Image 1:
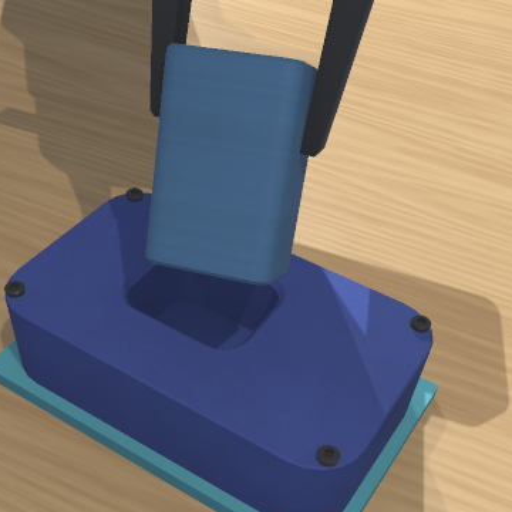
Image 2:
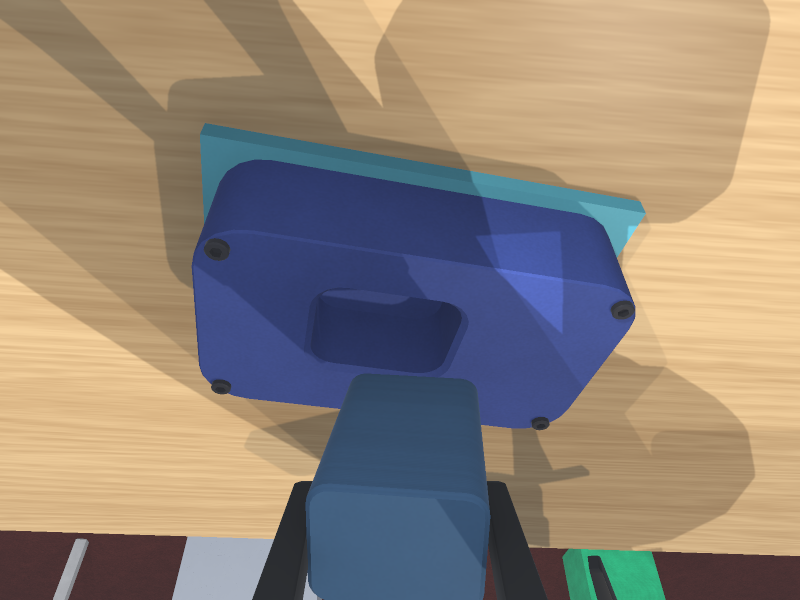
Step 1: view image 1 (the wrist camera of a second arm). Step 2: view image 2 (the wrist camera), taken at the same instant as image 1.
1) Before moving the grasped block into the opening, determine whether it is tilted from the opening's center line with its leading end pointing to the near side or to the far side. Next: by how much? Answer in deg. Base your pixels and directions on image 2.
Far side, 30°
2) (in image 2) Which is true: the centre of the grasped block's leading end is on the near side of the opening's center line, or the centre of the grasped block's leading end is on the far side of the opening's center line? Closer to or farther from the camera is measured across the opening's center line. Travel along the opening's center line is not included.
Far side
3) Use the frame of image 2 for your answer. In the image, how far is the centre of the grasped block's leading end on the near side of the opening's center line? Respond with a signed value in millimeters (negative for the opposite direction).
-8.5
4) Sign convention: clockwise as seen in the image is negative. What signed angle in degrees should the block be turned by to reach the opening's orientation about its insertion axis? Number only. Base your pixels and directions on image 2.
-12
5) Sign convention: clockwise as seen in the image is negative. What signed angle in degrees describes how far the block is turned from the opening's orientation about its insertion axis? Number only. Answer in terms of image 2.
12
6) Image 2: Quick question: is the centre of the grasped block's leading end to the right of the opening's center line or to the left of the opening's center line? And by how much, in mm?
Right, 6.6 mm
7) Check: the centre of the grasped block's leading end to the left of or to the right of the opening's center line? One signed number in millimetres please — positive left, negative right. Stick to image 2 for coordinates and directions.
-6.6
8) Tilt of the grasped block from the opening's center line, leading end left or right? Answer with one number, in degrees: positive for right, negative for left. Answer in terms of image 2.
5
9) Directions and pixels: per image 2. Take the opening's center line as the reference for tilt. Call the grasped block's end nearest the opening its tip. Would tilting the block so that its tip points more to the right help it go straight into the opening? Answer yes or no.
no
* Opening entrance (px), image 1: (203, 292)
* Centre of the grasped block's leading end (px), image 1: (218, 267)
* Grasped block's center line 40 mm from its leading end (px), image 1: (245, 69)
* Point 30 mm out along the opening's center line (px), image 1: (207, 187)
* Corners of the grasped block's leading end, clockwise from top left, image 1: (144, 261), (179, 250), (286, 272), (263, 286)
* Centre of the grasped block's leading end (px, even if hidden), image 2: (412, 420)
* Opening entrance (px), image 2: (384, 338)
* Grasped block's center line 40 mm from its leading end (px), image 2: (396, 543)
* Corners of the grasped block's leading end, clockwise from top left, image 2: (353, 374), (475, 381), (469, 464), (353, 456)
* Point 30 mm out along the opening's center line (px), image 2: (381, 455)
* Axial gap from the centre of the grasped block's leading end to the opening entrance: 16.7 mm
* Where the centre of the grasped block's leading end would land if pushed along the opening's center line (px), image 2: (411, 360)
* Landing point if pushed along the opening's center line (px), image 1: (215, 321)
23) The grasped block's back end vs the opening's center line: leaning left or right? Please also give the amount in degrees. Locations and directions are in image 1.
Right, 5°
